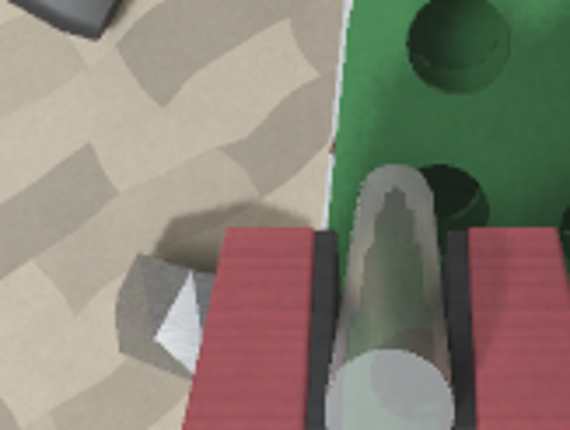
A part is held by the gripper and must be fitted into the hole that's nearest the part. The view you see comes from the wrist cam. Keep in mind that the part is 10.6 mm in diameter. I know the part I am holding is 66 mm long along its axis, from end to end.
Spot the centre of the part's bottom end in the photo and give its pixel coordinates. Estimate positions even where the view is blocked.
(395, 198)

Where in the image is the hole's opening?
(438, 213)

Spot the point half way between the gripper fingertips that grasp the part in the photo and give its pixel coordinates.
(391, 282)

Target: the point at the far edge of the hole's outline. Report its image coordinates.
(439, 262)

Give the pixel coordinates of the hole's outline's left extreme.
(387, 215)

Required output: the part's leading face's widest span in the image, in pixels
67 px

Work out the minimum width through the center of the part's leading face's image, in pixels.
65 px

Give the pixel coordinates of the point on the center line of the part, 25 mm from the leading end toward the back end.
(393, 253)

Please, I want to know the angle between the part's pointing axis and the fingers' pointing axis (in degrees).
45°

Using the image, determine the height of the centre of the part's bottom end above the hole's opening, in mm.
0.4 mm

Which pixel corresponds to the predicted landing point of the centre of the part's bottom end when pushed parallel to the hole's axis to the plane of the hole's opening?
(395, 197)

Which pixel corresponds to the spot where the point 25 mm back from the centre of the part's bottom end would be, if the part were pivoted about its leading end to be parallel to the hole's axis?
(393, 263)

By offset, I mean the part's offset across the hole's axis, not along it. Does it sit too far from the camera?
No.

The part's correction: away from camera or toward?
Away from the camera.

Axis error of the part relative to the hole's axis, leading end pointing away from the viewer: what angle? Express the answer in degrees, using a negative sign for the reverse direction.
3

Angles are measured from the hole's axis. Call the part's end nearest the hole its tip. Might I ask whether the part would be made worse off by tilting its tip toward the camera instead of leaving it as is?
No
